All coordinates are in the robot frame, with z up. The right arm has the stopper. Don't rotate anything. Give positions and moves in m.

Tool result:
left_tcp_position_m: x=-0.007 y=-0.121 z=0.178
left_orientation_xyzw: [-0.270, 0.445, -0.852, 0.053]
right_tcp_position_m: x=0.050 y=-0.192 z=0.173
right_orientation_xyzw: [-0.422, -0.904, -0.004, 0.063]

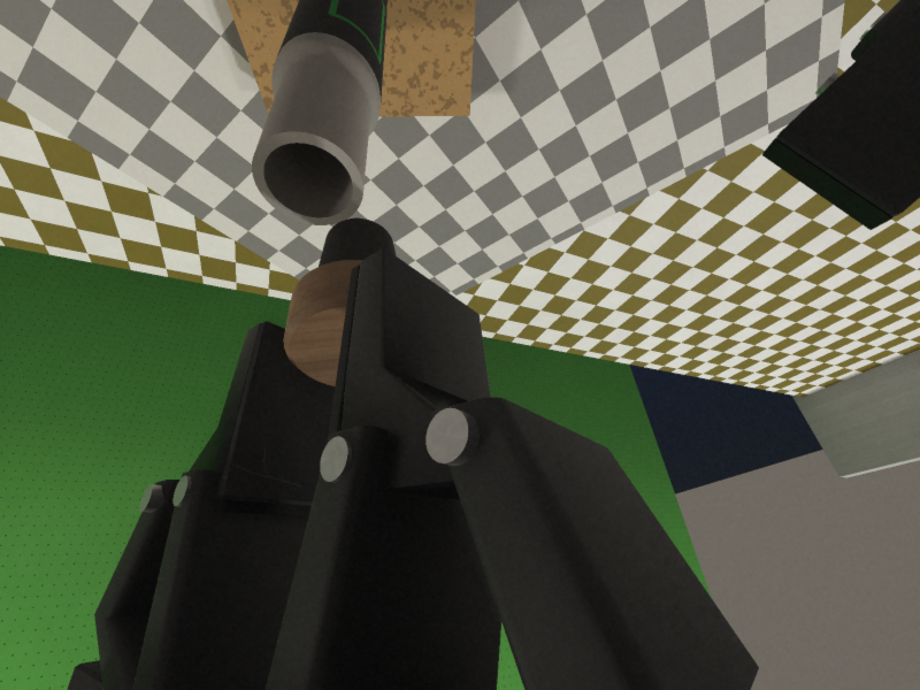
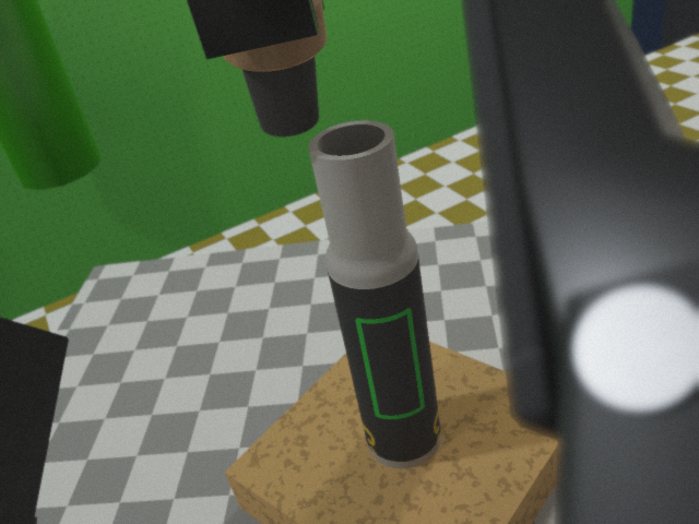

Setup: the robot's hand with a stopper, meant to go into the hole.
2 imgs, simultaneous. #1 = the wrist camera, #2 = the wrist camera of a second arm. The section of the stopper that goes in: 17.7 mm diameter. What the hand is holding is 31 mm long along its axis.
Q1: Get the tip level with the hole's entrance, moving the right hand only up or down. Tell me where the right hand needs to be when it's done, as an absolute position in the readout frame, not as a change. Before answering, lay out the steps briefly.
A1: Now at x=0.050 y=-0.192 z=0.173
Move by x=0.000 y=0.000 z=-0.008
x: 0.050 + 0.000 = 0.050
y: -0.192 + 0.000 = -0.192
z: 0.173 - 0.008 = 0.165
So: x=0.050 y=-0.192 z=0.165

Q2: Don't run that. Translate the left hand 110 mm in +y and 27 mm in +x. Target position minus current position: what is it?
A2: x=0.027 y=0.110 z=0.000
